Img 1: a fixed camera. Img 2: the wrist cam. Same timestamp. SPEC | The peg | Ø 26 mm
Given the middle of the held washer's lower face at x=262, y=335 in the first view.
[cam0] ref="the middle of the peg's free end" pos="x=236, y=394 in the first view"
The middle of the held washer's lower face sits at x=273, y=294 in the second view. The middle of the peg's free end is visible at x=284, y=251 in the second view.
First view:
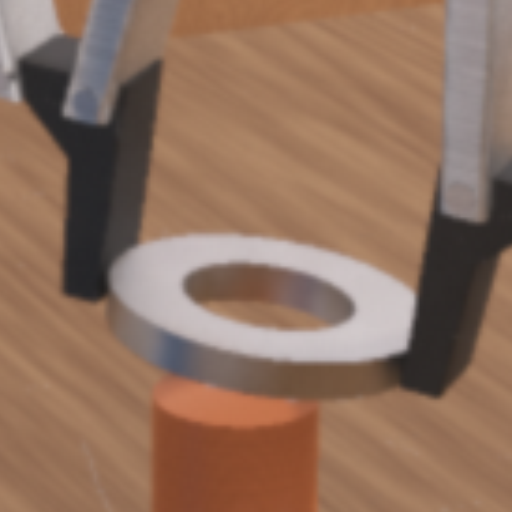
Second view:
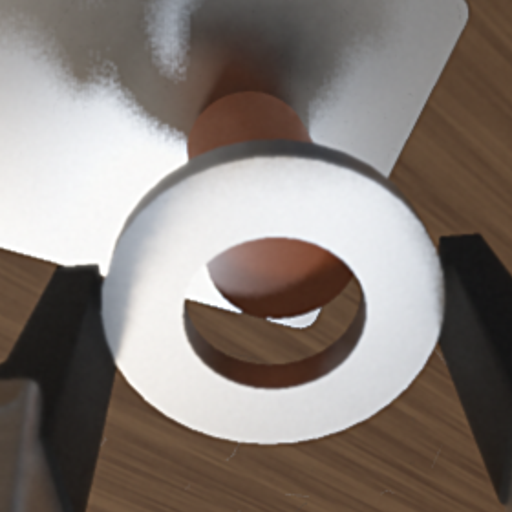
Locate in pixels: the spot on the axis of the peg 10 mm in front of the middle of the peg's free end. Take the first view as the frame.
x=237, y=334
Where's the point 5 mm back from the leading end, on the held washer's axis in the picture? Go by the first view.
x=267, y=305
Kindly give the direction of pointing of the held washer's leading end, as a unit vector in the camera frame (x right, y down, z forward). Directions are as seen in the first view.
[-0.08, 0.94, 0.35]
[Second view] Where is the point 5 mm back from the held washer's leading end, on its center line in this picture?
x=274, y=312
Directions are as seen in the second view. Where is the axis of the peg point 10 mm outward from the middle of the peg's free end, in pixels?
x=295, y=282
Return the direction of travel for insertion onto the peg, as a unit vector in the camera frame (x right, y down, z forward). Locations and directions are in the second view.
[-0.18, -0.54, 0.83]
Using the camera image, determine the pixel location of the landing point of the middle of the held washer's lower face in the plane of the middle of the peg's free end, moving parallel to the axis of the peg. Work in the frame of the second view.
x=263, y=263
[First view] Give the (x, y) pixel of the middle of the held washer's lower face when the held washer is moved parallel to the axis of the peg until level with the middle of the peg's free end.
x=261, y=394
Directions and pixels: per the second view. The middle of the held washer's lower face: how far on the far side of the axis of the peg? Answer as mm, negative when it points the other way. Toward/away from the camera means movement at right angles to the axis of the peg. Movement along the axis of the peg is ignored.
0.7
